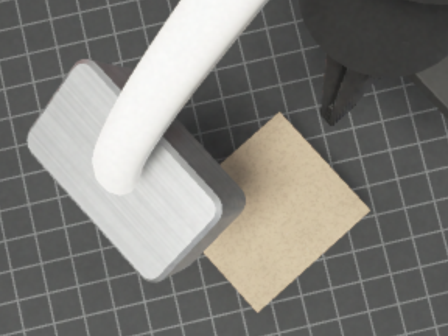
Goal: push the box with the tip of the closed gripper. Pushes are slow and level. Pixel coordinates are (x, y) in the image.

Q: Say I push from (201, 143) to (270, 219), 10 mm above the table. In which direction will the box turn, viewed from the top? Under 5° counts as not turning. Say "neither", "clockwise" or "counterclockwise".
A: neither
